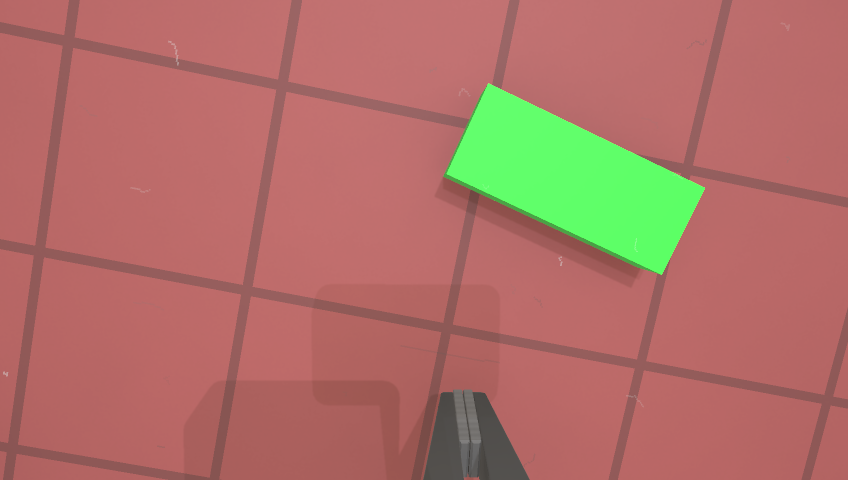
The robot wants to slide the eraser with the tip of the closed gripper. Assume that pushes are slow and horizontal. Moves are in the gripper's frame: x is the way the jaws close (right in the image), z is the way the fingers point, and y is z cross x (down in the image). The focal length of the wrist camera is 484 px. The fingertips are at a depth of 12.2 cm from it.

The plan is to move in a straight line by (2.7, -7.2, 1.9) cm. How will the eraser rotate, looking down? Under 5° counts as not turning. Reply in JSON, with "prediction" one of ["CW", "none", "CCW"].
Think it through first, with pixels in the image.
The push goes from (461, 405) to (581, 104).
In the image, it goes mostly up.
The center of mass is at (568, 182).
The push's line passes left of the center of mass.
Pushing up, left of the center of mass, turns it clockwise.
Answer: {"prediction": "CW"}
